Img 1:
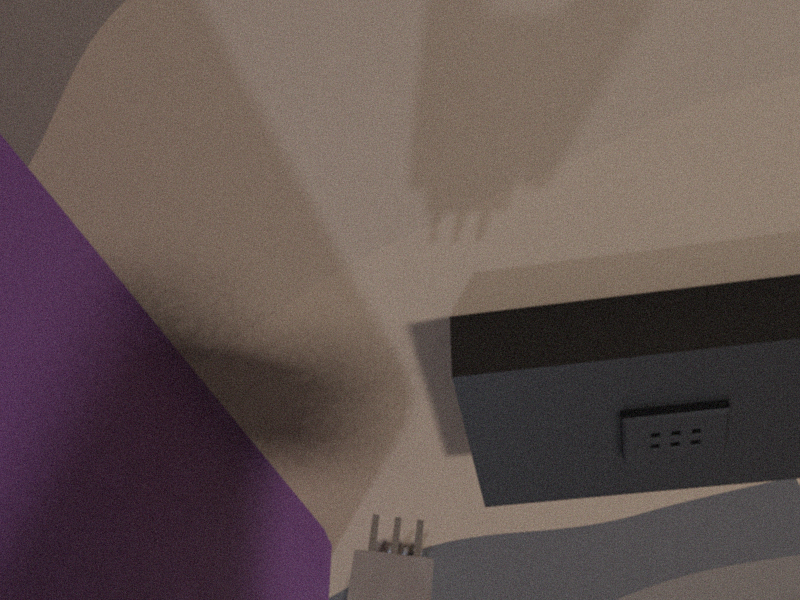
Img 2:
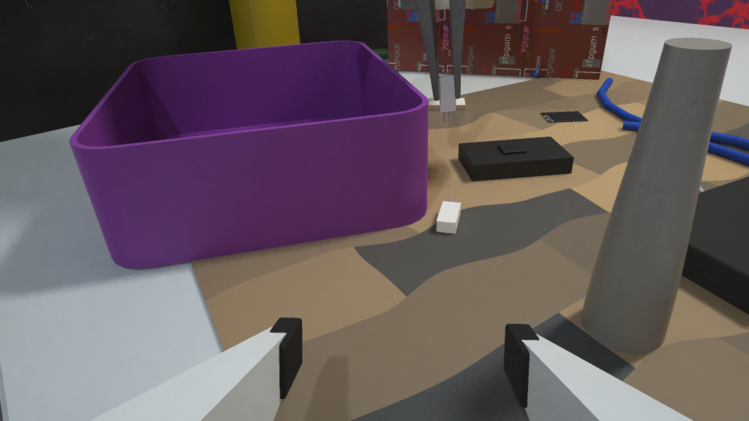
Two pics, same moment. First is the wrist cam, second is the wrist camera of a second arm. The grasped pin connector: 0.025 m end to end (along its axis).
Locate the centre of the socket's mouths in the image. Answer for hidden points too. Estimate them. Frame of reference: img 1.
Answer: [675, 439]
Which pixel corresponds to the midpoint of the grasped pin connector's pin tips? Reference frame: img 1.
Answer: [397, 525]
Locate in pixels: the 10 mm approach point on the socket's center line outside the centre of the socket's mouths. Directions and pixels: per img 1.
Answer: [691, 509]
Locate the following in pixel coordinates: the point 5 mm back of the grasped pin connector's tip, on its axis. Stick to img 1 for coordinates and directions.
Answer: [393, 562]
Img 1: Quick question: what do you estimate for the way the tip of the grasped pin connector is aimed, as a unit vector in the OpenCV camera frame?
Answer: [0.09, -0.64, 0.76]
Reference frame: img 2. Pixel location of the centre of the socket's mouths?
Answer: [511, 147]
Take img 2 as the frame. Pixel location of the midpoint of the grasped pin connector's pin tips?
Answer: [449, 121]
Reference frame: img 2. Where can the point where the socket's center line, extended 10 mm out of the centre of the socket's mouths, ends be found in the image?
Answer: [513, 130]
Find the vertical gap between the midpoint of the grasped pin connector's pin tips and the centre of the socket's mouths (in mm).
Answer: 14.4 mm
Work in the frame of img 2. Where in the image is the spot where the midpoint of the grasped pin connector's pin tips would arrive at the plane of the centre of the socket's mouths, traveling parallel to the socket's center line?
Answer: [448, 145]
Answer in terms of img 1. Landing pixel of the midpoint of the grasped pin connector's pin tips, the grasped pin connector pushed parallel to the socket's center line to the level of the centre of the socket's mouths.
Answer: [398, 421]
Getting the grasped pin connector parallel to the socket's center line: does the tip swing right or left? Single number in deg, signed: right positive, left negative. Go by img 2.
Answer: -6
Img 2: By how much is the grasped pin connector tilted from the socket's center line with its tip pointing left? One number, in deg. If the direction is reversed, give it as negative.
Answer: -6
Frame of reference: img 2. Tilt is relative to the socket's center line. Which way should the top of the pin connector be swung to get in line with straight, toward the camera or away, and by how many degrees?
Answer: Toward the camera, 8°
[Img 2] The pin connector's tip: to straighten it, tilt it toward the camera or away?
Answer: Away, by 8°.
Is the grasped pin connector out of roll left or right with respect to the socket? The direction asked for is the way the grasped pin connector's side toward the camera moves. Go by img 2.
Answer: left
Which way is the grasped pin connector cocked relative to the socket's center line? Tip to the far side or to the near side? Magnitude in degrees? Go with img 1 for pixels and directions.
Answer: far side, 9°
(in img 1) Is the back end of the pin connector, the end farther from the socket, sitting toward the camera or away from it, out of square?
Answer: Toward the camera
